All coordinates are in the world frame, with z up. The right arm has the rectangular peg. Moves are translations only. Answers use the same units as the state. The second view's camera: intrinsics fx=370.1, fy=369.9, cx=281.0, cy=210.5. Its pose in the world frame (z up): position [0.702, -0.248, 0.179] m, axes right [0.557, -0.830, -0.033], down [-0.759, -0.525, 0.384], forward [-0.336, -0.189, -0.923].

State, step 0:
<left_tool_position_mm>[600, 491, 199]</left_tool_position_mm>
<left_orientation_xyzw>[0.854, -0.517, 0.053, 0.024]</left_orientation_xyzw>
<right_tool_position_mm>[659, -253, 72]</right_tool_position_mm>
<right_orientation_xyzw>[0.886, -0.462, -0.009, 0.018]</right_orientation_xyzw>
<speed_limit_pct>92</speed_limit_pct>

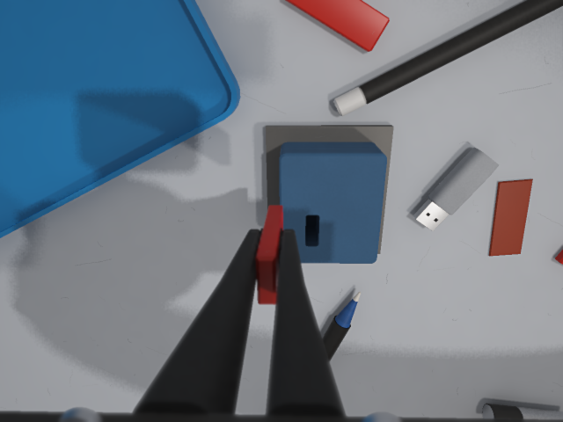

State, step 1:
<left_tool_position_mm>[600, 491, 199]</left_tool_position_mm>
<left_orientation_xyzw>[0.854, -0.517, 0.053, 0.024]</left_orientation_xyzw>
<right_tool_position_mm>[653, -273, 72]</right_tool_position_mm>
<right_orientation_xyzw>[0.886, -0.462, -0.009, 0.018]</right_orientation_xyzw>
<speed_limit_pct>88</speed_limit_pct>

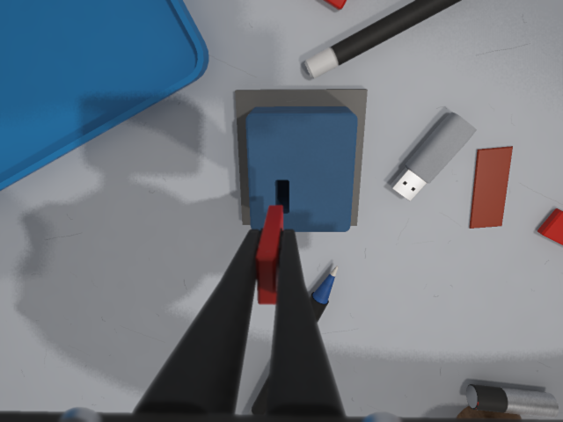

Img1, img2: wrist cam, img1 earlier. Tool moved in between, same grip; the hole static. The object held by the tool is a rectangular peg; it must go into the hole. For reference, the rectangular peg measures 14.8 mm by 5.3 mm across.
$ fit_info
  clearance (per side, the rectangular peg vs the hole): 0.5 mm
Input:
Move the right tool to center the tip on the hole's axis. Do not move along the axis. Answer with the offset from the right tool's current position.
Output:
[2, -1, 0]
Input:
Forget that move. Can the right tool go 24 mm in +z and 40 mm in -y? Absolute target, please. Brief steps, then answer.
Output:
Now at [653, -273, 72]
Move by [0, -40, 24]
x: 653 + 0 = 653
y: -273 - 40 = -313
z: 72 + 24 = 96
Answer: [653, -313, 96]
